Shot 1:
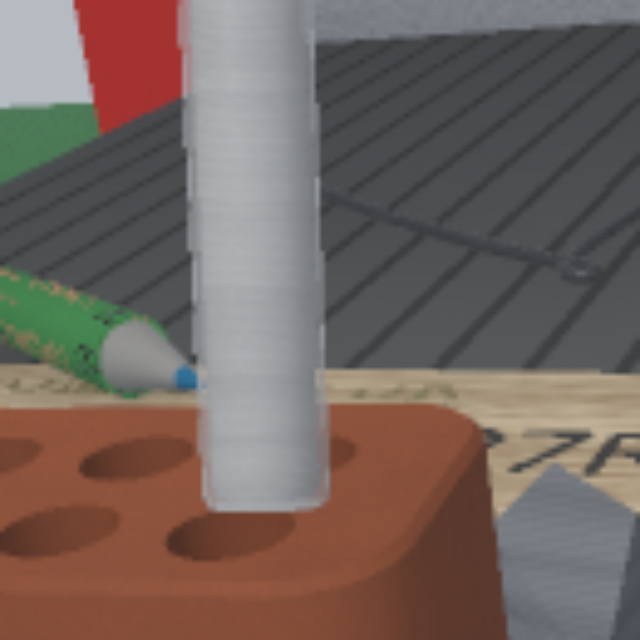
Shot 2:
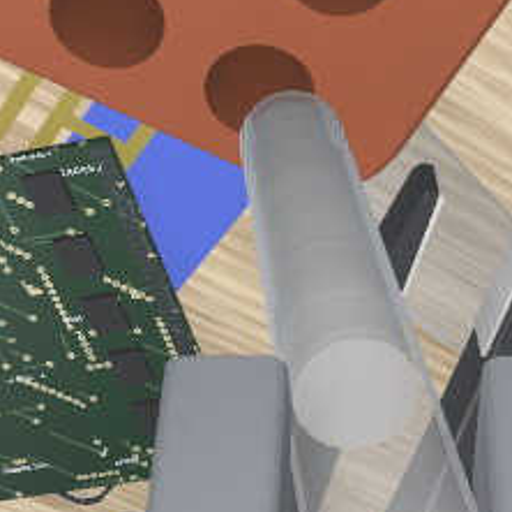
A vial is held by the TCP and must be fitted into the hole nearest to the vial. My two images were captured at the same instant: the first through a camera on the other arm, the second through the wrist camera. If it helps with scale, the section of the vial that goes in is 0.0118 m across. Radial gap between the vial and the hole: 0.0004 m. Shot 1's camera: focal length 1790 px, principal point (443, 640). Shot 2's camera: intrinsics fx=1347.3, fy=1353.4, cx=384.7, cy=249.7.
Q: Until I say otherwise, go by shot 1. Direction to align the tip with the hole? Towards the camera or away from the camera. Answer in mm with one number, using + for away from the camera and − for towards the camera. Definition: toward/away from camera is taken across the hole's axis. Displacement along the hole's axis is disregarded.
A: +3

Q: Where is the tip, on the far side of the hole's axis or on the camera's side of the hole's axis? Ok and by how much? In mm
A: camera's side, 3 mm

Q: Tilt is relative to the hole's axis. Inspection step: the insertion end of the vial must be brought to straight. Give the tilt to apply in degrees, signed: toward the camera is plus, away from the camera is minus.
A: -14°

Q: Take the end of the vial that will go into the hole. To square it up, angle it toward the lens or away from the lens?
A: Away from the lens

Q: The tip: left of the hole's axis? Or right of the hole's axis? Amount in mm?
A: right, 4 mm

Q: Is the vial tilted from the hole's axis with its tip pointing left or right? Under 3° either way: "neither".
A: left
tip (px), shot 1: (266, 505)
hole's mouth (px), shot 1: (230, 532)
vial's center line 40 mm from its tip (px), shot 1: (248, 56)
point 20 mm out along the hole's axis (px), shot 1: (192, 331)
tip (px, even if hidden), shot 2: (291, 137)
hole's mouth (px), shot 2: (260, 92)
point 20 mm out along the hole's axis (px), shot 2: (246, 202)
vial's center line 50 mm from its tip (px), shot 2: (349, 367)
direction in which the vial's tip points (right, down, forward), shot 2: [-0.16, -0.44, 0.88]
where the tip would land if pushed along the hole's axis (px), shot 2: (292, 119)
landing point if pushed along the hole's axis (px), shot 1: (272, 539)
